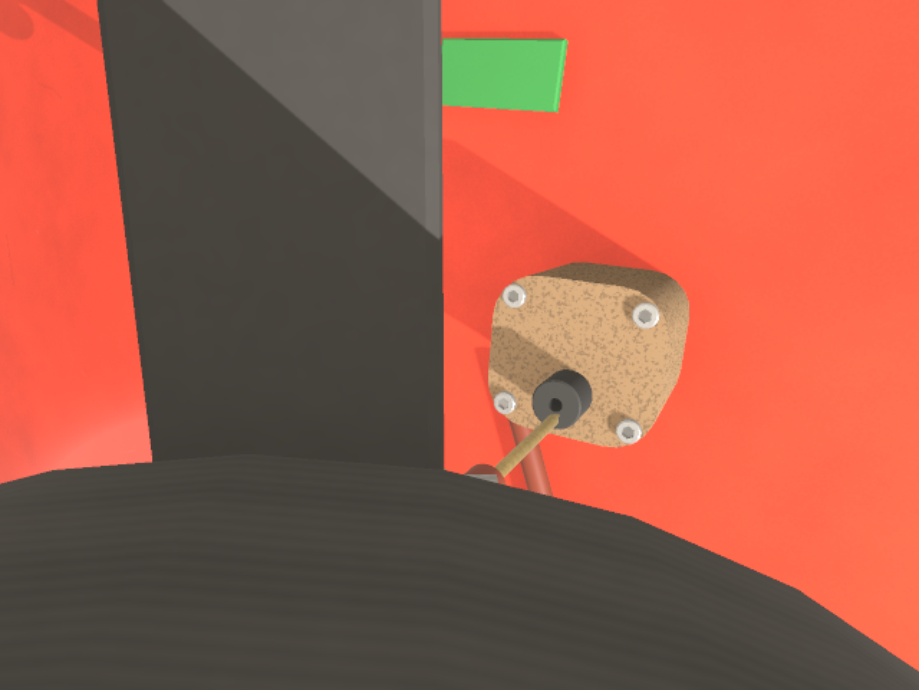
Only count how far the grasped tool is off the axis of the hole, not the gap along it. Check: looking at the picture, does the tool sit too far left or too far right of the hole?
Too far right
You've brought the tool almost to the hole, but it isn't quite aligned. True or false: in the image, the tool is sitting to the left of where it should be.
False
